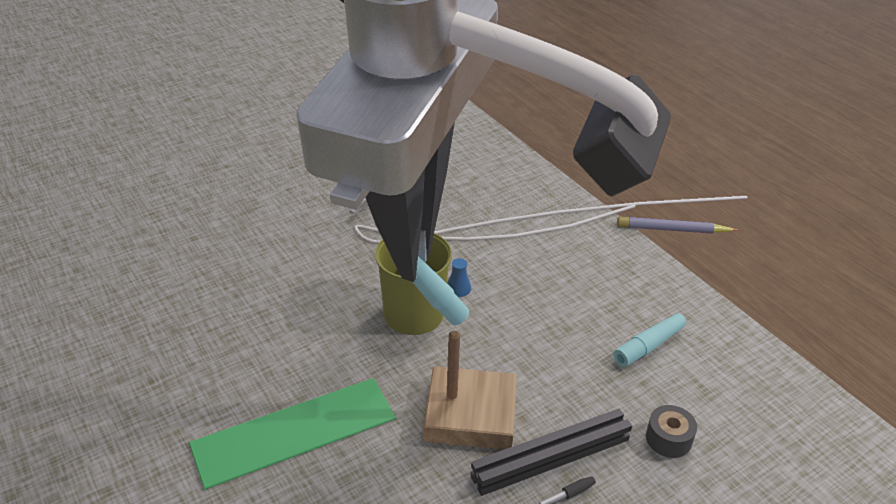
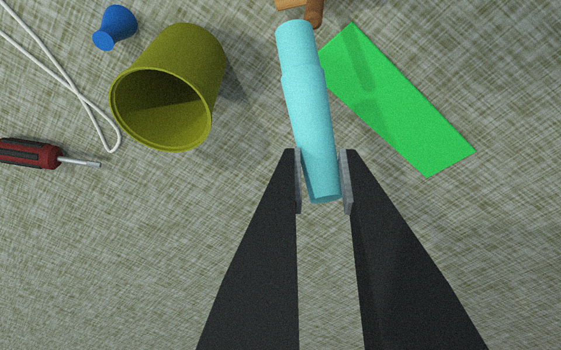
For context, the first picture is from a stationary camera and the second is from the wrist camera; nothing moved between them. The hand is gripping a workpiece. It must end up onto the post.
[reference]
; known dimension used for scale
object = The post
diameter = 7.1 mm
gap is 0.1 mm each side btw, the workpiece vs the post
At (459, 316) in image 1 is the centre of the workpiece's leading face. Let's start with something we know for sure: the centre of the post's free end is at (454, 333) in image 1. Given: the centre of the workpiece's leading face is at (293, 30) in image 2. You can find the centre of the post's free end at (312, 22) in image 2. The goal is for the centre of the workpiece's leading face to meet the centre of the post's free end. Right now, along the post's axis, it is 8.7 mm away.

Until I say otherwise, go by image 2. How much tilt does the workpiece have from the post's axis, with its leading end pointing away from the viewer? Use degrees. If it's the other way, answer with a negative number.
-29

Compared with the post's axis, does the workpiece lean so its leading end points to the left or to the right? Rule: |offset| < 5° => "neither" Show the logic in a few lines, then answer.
Leading end at (293, 30)
50 mm back along its center line: (319, 162)
If it were straight, that would be at (276, 113)
The difference has a component of 53.0 px to the right
At about 3.36 px/mm, that's 53.0 / 3.36 = 15.8 mm
Its rear end leans asin(15.8 / 50) = 18° that way, so its leading end points to the left
Final answer: Left

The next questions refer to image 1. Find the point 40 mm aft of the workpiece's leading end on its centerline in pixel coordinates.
(422, 276)

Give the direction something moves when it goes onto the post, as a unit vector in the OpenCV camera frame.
[-0.02, 0.77, 0.64]

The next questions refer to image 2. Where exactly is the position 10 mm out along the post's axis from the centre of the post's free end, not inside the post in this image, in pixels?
(310, 34)

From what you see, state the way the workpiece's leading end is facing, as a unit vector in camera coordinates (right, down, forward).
[-0.16, -0.95, 0.27]

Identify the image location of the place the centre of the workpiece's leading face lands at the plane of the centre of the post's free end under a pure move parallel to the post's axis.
(295, 20)

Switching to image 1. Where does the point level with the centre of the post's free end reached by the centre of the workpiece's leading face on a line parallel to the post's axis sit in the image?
(458, 326)

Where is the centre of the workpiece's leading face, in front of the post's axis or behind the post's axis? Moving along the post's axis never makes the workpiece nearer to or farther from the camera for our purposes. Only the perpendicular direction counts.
Behind

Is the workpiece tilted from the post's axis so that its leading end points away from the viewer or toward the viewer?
Away

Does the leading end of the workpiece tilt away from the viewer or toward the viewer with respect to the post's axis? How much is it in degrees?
Away, 6°
